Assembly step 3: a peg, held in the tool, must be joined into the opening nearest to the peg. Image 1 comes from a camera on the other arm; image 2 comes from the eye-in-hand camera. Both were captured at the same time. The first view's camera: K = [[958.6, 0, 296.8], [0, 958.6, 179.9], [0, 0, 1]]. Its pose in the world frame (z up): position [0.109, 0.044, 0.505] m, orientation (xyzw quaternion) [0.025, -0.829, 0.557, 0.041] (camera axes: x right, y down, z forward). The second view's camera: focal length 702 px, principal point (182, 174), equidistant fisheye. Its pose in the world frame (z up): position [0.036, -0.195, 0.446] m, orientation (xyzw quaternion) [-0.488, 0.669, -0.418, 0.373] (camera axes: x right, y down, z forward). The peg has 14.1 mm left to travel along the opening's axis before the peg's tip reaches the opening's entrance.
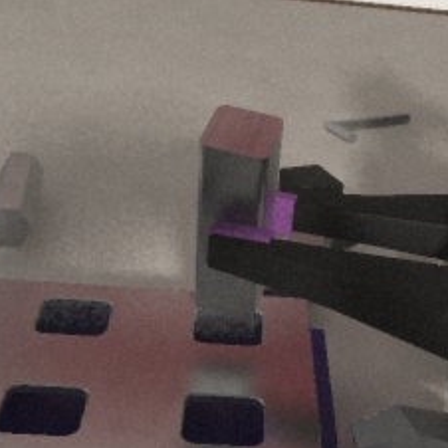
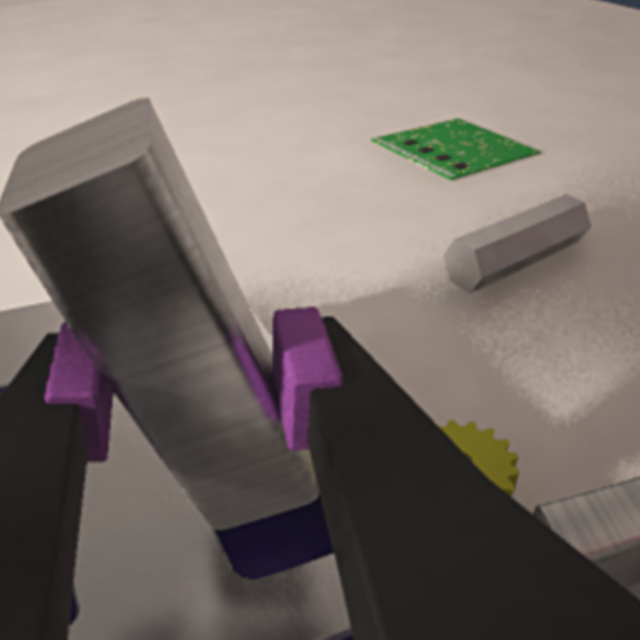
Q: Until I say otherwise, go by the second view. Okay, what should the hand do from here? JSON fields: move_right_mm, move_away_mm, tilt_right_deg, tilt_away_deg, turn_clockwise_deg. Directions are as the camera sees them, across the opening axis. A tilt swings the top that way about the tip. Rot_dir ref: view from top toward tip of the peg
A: {"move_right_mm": 3.0, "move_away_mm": 0.9, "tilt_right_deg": 18, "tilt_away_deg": 6, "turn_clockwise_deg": -15}

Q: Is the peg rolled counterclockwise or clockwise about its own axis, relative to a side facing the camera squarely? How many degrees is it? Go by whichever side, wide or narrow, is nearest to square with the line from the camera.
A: clockwise, 16°
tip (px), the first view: (230, 291)
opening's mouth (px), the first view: (228, 325)
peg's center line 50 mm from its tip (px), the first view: (239, 169)
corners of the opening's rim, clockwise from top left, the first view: (196, 306), (262, 310), (262, 345), (192, 341)
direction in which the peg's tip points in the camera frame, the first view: [-0.09, 0.75, 0.65]
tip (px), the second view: (258, 472)
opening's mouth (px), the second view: (276, 519)
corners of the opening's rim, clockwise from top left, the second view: (200, 496), (307, 463), (358, 542), (239, 583)
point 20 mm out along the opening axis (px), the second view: (275, 443)
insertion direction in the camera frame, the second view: [0.09, 0.92, 0.37]
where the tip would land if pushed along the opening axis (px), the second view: (260, 524)
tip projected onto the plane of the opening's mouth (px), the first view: (227, 330)
